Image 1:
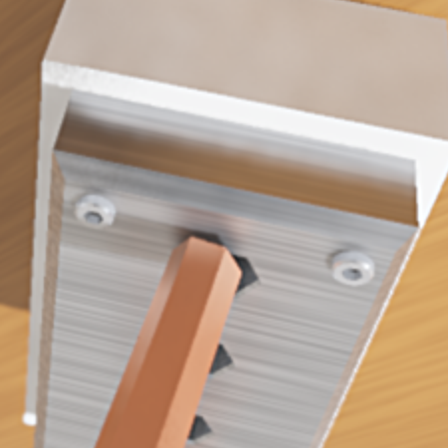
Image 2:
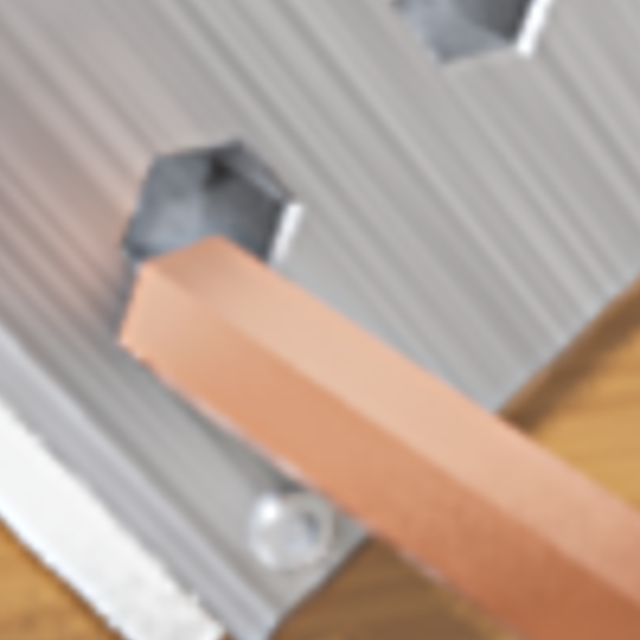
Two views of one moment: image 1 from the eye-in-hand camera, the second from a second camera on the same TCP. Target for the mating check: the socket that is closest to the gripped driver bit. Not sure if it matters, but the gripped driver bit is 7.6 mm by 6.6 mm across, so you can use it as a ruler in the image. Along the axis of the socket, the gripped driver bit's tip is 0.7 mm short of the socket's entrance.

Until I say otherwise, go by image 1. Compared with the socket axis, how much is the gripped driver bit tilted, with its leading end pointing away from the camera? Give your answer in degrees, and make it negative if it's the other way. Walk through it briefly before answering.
If it were straight, the gripped driver bit would be seen about 54° from end-on
It's seen about 56° from end-on
Its rear end leans 56 - 54 = 2° further from the camera, so its leading end points nearer to the camera
Answer: -2

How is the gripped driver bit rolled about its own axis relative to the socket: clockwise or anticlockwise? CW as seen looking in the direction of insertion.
anticlockwise

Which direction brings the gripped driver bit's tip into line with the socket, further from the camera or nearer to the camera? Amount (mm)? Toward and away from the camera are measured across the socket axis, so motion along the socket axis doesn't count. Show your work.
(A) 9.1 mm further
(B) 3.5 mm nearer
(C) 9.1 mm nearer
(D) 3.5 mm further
Image 1: leading end at (207, 257), socket at (220, 274)
Image 2: leading end at (187, 307), socket at (211, 227)
Let g be the gap along the axis, d the offset away from image 1's camera, and s the offset to the right in image 1
s ≈ -1.6 mm
In image 1 it looks -1.5 mm out along the axis: 0.81 g + 0.58 d + 0.01 s = -1.5
In image 2 it looks 3.7 mm across the axis (down is positive): -0.98 d - 0.19 s = 3.7
Solving: g = 0.6 mm, d = -3.5 mm
Answer: D

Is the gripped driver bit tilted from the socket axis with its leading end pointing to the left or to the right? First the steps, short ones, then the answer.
Leading end at (207, 257)
20 mm back along its center line: (144, 432)
If it were straight, that would be at (180, 439)
The difference has a component of 37.1 px to the left
At about 11.04 px/mm, that's 37.1 / 11.04 = 3.4 mm
Its rear end leans asin(3.4 / 20) = 10° that way, so its leading end points to the right
Answer: right

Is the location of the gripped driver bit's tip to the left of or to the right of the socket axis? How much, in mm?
1.6 mm left

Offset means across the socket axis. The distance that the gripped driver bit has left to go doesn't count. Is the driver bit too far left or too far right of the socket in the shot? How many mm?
Left, 1.6 mm
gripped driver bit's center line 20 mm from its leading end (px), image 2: (435, 479)
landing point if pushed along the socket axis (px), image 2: (181, 303)
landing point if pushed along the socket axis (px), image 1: (208, 252)
